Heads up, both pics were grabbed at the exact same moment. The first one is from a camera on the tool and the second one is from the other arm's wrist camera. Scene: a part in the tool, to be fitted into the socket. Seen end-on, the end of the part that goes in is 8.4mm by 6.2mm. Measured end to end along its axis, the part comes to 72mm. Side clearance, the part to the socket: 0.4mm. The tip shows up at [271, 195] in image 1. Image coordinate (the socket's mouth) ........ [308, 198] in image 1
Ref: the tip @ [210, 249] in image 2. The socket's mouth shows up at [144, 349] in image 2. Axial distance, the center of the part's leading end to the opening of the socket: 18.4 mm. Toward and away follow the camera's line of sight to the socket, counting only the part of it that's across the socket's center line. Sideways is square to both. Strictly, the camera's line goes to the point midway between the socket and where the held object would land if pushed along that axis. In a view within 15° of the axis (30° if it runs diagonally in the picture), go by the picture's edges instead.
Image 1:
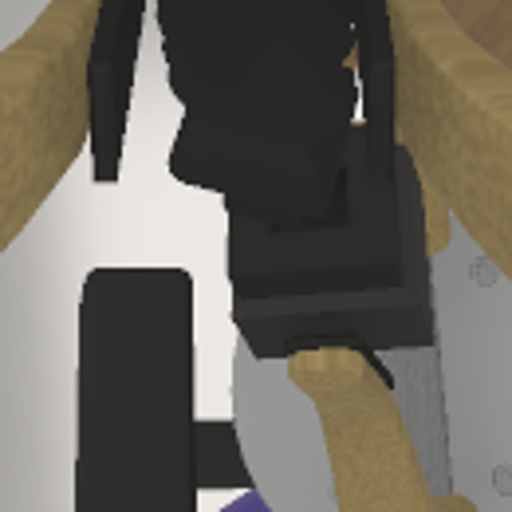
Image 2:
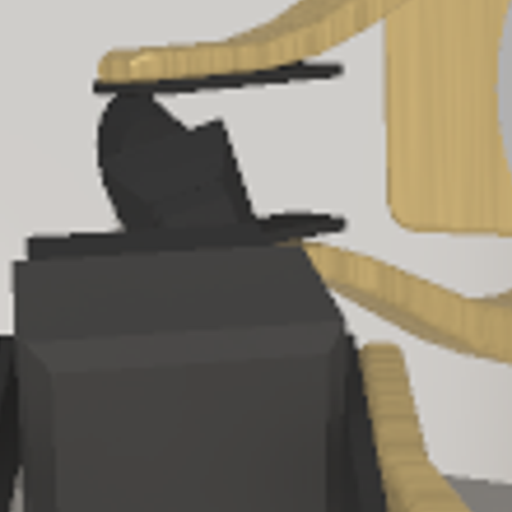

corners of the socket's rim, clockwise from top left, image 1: [270, 173], [345, 166], [347, 222], [270, 229]
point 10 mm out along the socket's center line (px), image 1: [291, 159]
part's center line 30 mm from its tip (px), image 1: [257, 51]
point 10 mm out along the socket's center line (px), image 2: [129, 299]
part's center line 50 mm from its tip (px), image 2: [143, 163]
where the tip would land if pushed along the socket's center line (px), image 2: [248, 335]
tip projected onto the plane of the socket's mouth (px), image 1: [305, 265]
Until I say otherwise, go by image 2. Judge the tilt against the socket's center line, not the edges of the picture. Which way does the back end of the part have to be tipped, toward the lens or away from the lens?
Toward the lens
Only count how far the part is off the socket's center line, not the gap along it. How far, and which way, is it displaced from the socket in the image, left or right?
7.8 mm right
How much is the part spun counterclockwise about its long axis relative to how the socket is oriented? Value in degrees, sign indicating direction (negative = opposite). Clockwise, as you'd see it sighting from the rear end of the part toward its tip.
-16
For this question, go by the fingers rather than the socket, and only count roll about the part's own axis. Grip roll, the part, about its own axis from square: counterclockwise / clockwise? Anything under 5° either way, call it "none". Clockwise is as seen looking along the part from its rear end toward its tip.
clockwise
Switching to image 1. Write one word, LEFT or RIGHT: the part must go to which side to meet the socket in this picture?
RIGHT
